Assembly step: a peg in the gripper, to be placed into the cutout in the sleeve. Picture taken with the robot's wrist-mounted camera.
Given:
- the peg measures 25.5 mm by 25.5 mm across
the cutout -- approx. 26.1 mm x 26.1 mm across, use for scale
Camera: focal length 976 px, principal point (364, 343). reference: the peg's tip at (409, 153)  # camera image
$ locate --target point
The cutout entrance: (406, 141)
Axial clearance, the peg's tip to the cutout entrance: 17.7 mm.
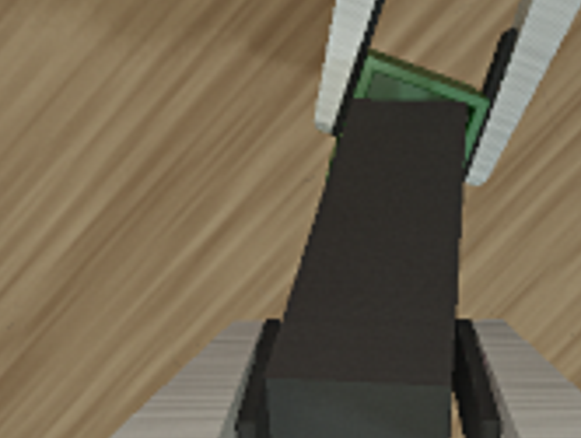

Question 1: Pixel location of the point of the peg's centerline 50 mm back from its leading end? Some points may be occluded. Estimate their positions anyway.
(390, 262)
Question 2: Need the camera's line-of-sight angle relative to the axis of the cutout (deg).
9°
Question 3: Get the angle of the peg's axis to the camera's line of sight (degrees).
24°
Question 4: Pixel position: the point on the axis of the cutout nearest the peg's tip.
(409, 153)
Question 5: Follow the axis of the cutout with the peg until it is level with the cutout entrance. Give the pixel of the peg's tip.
(406, 141)
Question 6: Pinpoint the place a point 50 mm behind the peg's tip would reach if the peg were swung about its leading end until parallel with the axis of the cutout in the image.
(420, 199)
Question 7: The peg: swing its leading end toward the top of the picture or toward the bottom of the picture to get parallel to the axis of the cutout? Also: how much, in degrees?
down, 14°
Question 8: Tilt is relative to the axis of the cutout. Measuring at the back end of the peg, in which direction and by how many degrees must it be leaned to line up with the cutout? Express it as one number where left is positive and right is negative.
-6°
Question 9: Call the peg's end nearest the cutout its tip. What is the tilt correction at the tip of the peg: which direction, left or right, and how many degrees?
Left, 6°
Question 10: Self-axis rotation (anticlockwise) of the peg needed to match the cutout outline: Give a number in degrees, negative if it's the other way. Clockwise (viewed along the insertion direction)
-20
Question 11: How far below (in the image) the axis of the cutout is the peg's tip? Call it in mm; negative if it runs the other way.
0.0
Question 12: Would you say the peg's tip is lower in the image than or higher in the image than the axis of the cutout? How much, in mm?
0.0 mm
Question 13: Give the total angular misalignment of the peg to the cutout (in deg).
16°
